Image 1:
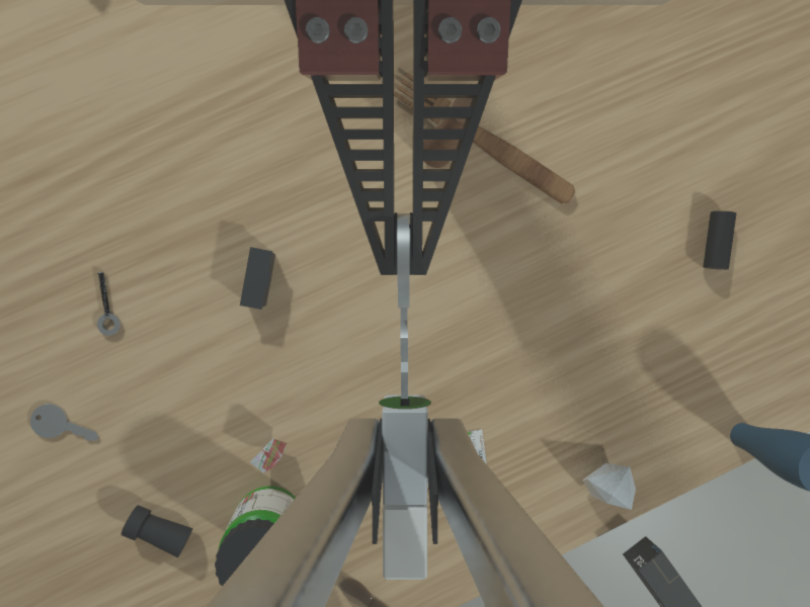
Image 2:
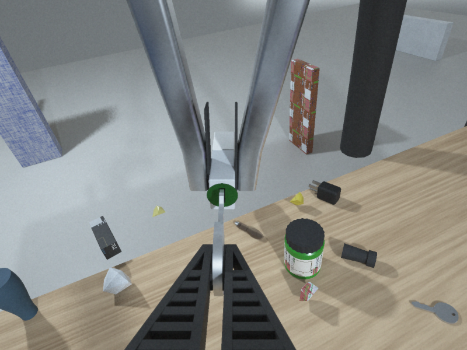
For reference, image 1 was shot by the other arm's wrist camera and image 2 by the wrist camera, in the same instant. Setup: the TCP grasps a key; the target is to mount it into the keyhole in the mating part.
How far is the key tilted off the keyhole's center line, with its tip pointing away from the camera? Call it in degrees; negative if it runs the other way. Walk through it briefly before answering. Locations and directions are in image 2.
Tip at (222, 191)
30 mm back along its center line: (219, 246)
If it were straight, that would be at (219, 246)
The difference has a component of 0.6 px toward the camera
At about 1.87 px/mm, that's 0.6 / 1.87 = 0.3 mm
Its tail end leans asin(0.3 / 30) = 1° that way, so its tip points away from the camera
Answer: +1
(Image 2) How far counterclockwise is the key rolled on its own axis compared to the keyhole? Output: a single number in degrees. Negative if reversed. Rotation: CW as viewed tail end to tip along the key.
0
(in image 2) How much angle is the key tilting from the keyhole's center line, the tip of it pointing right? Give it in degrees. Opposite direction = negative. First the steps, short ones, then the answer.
Tip at (222, 191)
30 mm back along its center line: (219, 246)
If it were straight, that would be at (219, 246)
The difference has a component of 0.6 px right
At about 2.87 px/mm, that's 0.6 / 2.87 = 0.2 mm
Its tail end leans asin(0.2 / 30) = 0° that way
Answer: 0
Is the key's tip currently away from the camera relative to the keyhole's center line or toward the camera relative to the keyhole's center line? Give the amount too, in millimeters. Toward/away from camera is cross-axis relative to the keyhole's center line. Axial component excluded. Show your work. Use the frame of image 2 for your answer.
Image 2: tip at (222, 191), keyhole at (222, 195)
Image 1: tip at (404, 397), keyhole at (405, 402)
Let g be the gap along the axis, d the offset away from image 2's camera, and s the offset to the right in image 2
s ≈ -0.2 mm
In image 2 it looks -1.7 mm out along the axis: 0.66 g + 0.76 d = -1.7
In image 1 it looks 1.3 mm out along the axis: 0.97 g + 0.24 d + 0.02 s = 1.3
Solving: g = 2.4 mm, d = -4.3 mm
Answer: Toward, 4.3 mm
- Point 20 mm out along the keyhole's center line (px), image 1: (405, 326)
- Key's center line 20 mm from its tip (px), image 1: (404, 319)
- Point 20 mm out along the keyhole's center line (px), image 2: (220, 228)
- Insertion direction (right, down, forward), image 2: [0.00, -0.61, 0.80]
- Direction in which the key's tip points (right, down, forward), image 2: [-0.01, -0.60, 0.80]
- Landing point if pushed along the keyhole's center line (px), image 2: (222, 188)
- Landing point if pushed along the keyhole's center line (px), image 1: (404, 406)
